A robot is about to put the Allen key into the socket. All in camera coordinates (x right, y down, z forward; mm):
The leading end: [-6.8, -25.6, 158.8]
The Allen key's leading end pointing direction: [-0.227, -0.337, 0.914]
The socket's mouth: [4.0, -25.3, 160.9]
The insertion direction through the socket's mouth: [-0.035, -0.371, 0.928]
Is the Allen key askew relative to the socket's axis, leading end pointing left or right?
left
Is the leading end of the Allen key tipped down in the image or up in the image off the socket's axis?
down
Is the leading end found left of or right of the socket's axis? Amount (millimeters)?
left, 10.9 mm
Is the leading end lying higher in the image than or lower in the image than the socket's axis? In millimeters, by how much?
higher, 1.1 mm
